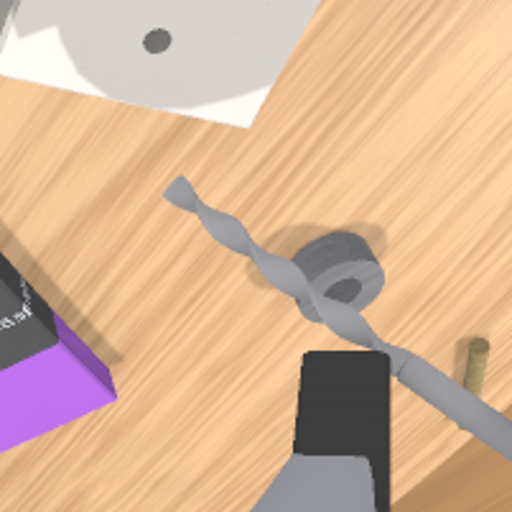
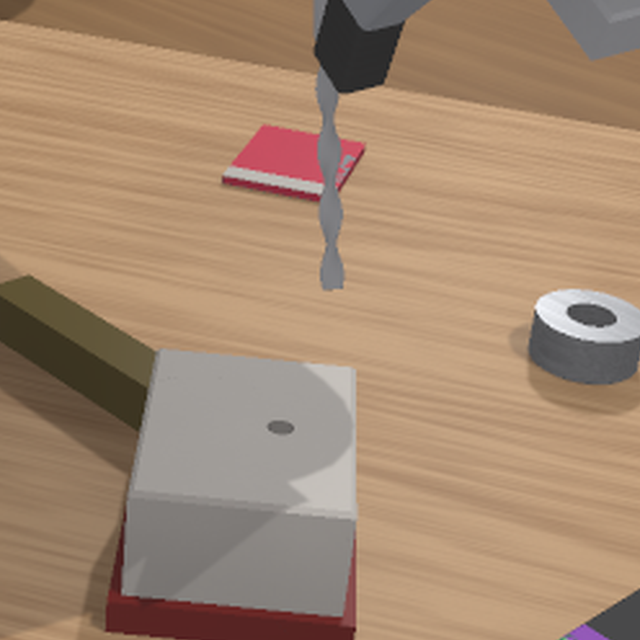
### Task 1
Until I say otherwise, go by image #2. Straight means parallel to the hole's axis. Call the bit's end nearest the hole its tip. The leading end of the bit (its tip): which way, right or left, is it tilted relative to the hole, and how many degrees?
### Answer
Right, 8.1°
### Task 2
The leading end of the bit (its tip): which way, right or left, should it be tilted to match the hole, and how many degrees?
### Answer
Left, 8.1°
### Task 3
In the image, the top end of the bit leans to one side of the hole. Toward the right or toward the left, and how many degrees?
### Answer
Toward the left, 8.1°
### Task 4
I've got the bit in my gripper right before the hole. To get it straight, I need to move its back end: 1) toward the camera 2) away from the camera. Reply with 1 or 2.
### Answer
1
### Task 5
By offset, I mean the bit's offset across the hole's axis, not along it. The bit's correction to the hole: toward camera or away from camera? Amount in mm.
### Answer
Away from camera, 1.7 mm.
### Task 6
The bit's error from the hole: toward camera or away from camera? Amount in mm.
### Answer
Toward camera, 1.7 mm.
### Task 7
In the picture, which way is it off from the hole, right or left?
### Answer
right
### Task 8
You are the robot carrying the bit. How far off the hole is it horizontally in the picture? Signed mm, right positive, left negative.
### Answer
+4.8 mm
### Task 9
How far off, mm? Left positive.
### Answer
-4.8 mm
